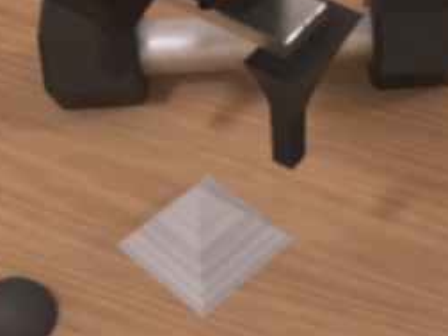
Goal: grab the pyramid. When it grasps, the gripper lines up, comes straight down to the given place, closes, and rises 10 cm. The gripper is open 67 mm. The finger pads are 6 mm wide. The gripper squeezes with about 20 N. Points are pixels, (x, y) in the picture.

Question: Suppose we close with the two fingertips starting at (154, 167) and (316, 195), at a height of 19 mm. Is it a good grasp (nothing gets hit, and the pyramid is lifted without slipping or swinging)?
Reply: No
